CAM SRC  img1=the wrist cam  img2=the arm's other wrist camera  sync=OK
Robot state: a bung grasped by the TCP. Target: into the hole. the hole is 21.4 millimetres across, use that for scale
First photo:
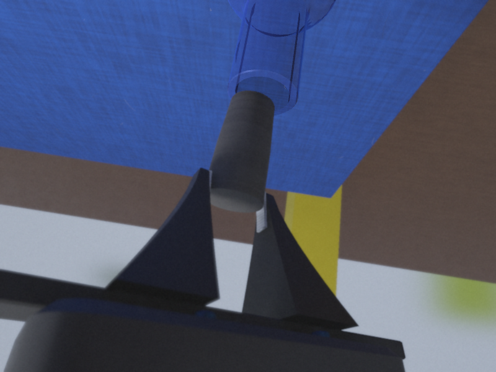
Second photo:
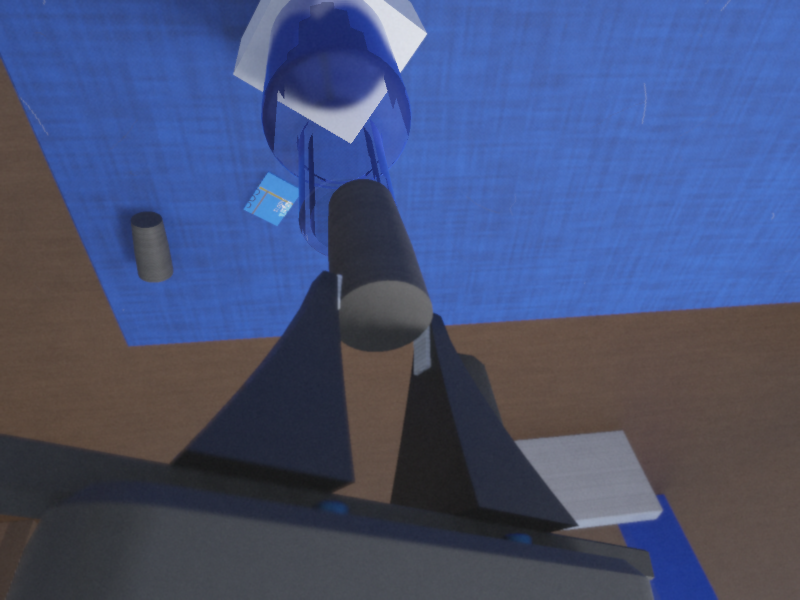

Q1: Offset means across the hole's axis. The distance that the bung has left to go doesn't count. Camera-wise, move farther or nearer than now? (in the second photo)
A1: Farther
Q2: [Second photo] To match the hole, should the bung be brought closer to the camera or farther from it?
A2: Farther
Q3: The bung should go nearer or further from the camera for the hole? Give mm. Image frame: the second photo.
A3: Further, 5.0 mm.
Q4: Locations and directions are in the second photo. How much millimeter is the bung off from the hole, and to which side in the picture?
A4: 3.8 mm to the right
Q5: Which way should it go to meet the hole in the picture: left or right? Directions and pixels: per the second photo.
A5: Left
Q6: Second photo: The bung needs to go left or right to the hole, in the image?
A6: Left
